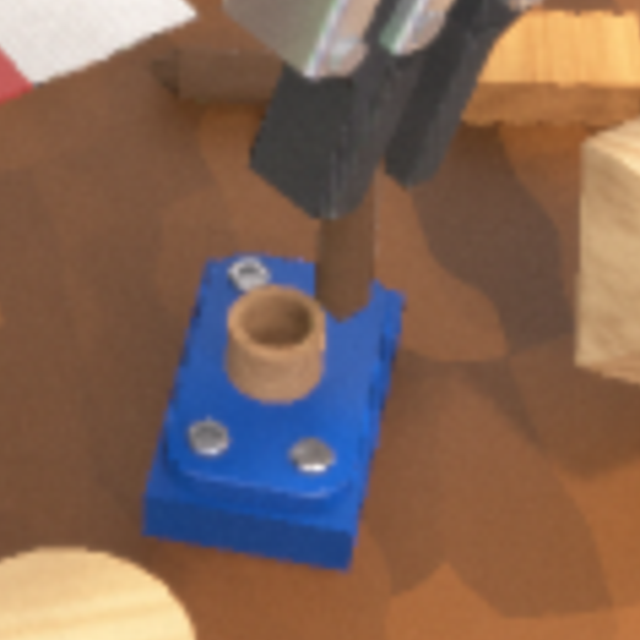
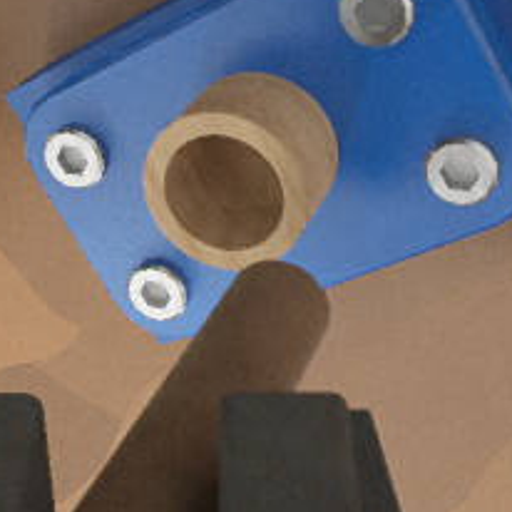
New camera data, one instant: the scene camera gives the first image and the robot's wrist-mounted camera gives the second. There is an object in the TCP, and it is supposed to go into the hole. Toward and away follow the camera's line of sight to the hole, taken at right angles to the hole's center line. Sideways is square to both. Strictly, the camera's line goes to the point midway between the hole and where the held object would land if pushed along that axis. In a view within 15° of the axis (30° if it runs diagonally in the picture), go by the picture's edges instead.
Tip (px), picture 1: (340, 316)
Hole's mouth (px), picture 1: (277, 321)
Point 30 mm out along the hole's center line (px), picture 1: (290, 151)
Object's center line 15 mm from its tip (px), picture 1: (348, 233)
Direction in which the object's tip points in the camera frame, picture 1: [-0.01, 0.69, 0.72]
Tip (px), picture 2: (297, 276)
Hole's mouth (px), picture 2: (223, 193)
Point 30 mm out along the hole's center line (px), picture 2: (25, 439)
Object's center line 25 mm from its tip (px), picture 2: (166, 493)
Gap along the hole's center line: 0.05 cm
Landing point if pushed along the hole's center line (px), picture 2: (299, 273)
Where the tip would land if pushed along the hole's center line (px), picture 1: (339, 319)
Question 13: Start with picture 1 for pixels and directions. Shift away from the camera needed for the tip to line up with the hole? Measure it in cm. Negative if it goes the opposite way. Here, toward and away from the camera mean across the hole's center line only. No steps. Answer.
-0.13
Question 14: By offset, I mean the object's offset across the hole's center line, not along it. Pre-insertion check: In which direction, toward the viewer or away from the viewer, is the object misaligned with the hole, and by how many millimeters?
Away from the viewer, 1.3 mm
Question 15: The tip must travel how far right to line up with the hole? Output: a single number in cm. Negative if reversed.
-0.78
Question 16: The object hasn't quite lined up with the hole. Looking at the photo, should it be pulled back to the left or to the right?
It should be pulled back to the left.
